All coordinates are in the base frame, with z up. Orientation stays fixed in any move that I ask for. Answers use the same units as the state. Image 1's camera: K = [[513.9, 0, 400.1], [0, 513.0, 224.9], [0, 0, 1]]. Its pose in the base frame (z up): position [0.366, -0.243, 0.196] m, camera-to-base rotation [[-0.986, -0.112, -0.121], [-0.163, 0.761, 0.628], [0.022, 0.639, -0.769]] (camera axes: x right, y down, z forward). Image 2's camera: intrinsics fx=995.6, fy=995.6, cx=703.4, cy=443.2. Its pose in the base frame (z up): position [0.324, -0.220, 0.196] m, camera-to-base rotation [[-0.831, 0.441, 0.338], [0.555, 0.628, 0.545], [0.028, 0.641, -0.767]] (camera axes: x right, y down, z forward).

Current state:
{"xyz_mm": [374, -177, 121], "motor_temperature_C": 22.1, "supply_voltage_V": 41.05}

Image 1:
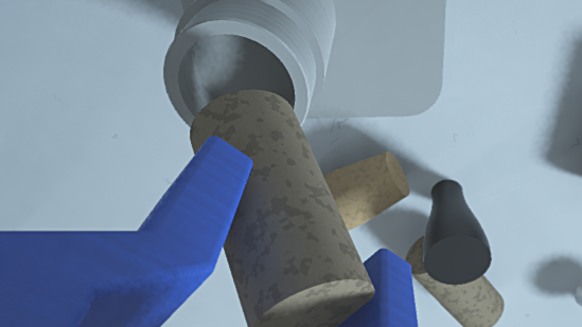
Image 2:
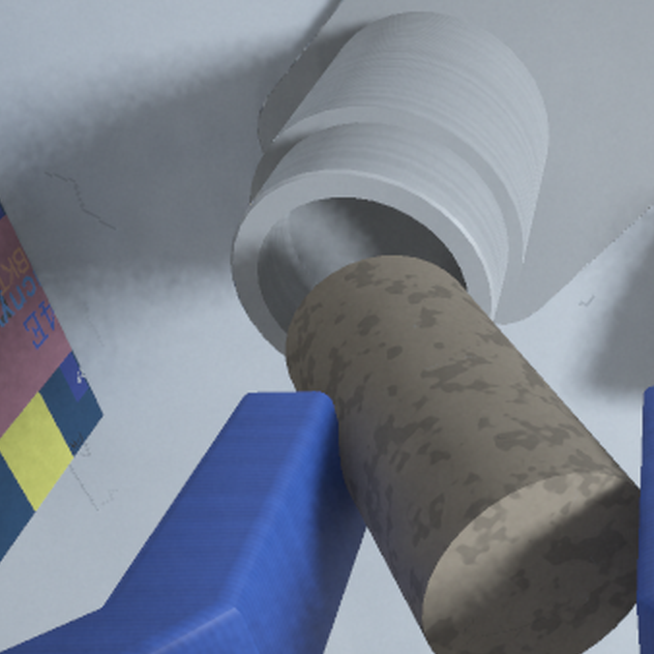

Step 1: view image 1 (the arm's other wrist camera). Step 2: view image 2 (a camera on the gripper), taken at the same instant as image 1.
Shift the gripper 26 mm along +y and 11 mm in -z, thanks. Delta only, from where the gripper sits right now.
[0, 26, -11]
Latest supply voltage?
41.05 V
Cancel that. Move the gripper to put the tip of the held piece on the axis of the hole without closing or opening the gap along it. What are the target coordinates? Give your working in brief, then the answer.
Now at [374, -177, 121]
Move by [4, -3, 0]
x: 374 + 4 = 378
y: -177 - 3 = -180
z: 121 + 0 = 121
=> [378, -180, 121]
